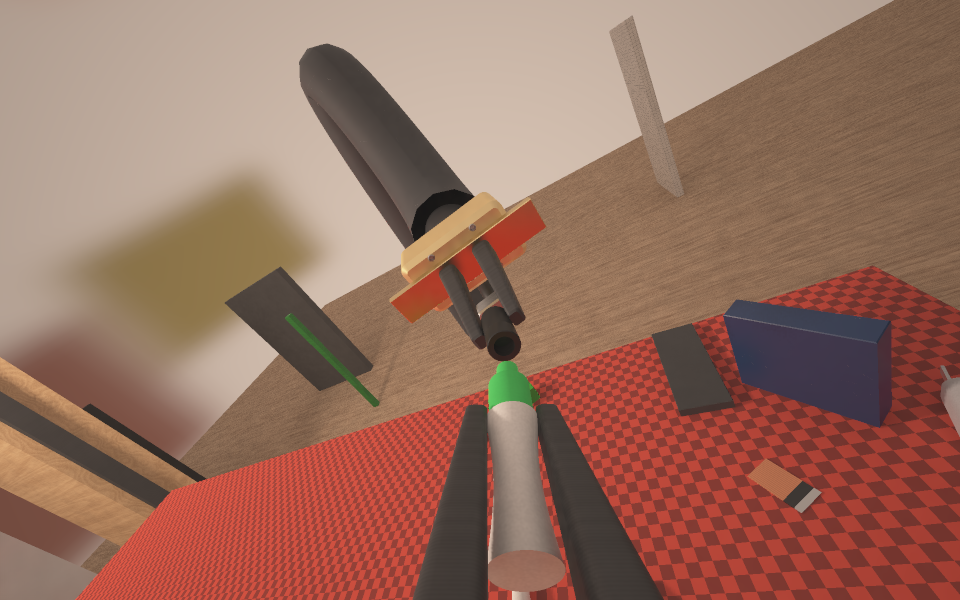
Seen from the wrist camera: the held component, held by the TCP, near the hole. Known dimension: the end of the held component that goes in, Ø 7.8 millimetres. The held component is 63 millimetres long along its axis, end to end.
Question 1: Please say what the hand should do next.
Swing the held component's back end 8° right and 7° toward the camera, pivoting on its tip. Shift the held component 2 mm right. Then slide it straight in.
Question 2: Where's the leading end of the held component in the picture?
(507, 368)
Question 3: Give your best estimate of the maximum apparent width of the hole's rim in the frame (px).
21 px
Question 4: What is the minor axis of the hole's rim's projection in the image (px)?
19 px
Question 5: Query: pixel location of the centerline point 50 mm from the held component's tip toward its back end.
(519, 505)
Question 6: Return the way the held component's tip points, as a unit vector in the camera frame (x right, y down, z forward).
[0.02, -0.45, 0.89]
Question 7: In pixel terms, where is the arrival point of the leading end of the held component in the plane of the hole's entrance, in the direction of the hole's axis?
(500, 346)
